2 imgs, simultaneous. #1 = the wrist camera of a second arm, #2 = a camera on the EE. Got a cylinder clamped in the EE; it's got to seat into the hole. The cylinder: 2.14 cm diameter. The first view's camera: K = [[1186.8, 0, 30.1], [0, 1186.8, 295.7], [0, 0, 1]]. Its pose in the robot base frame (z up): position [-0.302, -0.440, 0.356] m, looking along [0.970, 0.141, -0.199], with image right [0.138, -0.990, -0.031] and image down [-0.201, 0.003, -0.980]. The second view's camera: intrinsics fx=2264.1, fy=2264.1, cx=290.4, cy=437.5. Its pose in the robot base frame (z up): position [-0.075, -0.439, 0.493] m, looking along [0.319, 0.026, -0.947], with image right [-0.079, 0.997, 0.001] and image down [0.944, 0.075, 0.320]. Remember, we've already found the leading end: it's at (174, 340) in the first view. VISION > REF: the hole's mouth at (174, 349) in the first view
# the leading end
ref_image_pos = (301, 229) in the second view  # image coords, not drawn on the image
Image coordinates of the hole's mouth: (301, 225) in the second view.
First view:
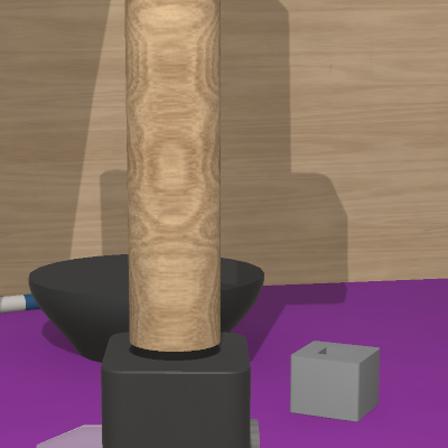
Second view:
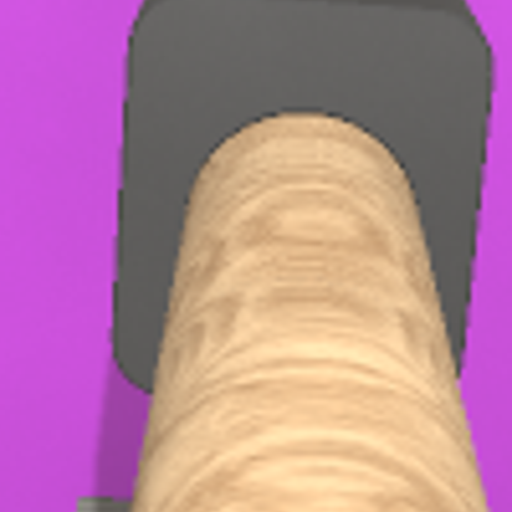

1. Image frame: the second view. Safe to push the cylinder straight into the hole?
Yes. It's lined up and straight, so slide it straight in.
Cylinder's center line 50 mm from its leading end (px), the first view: (173, 128)
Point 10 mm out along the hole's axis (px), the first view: (174, 307)
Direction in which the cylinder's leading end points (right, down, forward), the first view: [0.03, 0.98, 0.20]
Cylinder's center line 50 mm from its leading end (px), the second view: (305, 392)
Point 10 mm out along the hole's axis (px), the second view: (302, 251)
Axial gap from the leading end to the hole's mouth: 2.1 mm
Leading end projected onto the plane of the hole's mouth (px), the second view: (301, 223)
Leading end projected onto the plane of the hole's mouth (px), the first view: (174, 349)
